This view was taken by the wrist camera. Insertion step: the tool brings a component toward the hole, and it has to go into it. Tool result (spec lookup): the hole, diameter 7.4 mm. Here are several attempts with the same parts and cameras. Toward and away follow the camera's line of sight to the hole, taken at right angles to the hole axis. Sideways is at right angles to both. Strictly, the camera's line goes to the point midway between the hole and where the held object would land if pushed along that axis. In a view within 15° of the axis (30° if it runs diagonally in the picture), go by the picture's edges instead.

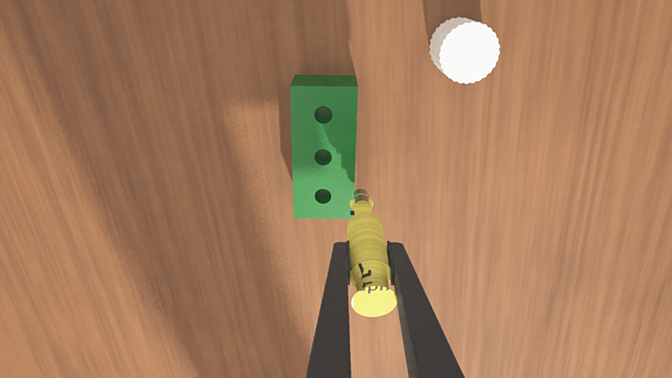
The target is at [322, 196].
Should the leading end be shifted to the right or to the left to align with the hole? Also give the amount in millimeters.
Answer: 16.4 mm left
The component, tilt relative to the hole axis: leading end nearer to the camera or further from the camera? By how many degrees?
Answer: 10 deg nearer
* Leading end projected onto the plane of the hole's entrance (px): [359, 188]
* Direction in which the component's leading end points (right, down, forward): [-0.03, -0.58, 0.81]

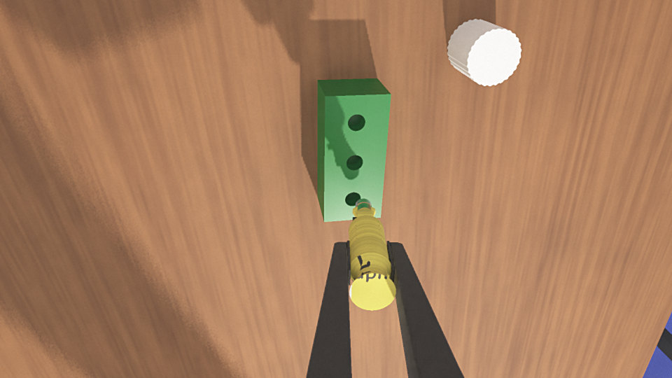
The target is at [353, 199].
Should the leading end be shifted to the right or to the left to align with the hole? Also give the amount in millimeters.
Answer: 3.3 mm left
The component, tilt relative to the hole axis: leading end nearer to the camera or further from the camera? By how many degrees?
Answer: 7 deg further
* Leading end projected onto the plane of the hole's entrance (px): [358, 193]
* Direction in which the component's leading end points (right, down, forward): [0.00, -0.44, 0.90]

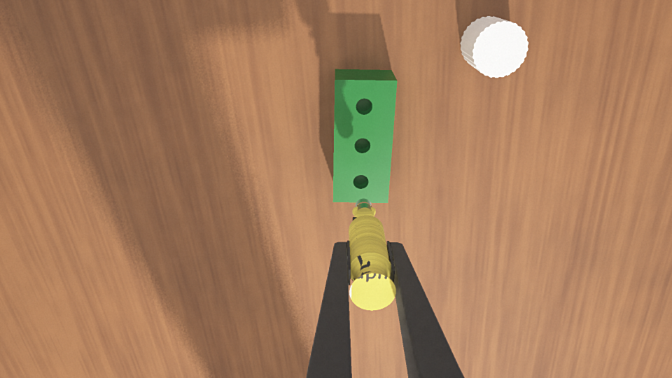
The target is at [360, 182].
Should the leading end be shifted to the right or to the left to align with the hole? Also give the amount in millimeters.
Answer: 0.0 mm
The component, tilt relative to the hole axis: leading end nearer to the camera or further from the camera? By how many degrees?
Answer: 0 deg
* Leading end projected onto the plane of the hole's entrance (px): [360, 182]
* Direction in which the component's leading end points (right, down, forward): [0.00, -0.44, 0.90]

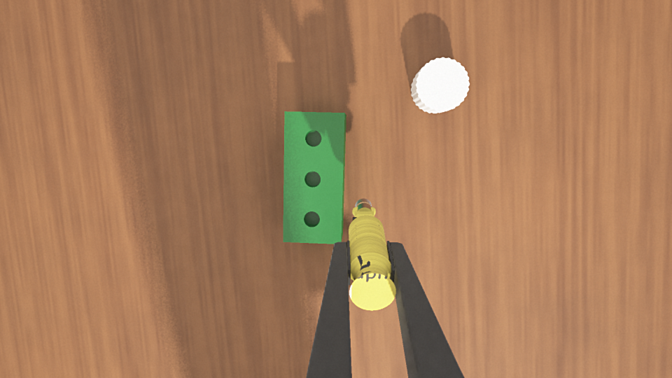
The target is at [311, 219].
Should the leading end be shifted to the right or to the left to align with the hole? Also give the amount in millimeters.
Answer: 23.7 mm left
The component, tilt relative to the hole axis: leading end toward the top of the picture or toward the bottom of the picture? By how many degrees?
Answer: 19 deg up
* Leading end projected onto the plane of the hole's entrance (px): [363, 201]
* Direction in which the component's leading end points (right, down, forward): [0.00, -0.44, 0.90]

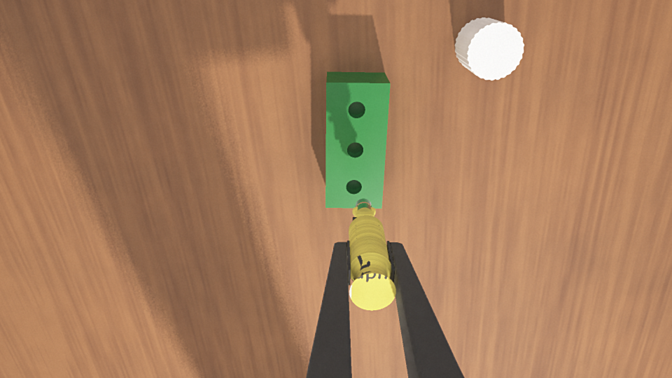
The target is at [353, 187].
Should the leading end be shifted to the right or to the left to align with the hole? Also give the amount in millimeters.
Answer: 3.3 mm left
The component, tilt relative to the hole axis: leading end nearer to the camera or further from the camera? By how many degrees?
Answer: 0 deg
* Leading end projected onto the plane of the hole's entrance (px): [361, 187]
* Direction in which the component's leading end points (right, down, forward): [0.00, -0.44, 0.90]

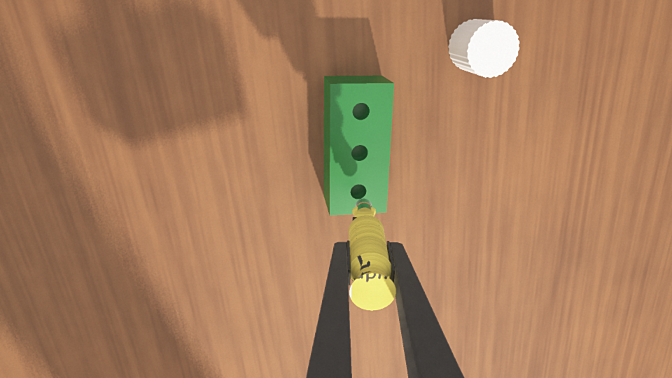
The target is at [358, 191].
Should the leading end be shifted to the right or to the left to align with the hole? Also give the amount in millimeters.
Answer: 0.6 mm right
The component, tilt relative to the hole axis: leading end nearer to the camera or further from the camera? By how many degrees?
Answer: 0 deg
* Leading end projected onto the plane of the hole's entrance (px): [358, 194]
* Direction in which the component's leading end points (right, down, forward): [0.00, -0.44, 0.90]

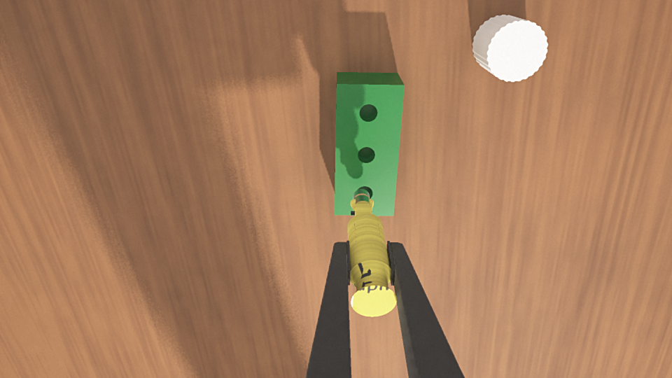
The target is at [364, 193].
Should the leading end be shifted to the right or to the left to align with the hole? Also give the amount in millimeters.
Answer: 1.6 mm right
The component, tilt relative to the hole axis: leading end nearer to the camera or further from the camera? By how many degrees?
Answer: 9 deg nearer
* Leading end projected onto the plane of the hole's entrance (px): [360, 187]
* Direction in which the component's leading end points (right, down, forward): [-0.02, -0.57, 0.82]

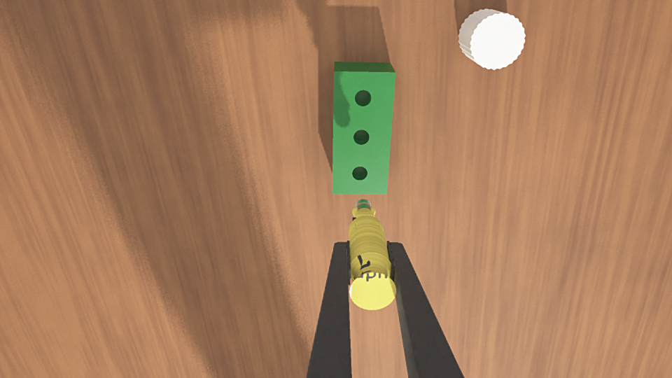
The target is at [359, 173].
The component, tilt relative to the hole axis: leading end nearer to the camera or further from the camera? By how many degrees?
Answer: 0 deg
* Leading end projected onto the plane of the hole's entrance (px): [360, 179]
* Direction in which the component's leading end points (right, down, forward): [0.00, -0.43, 0.90]
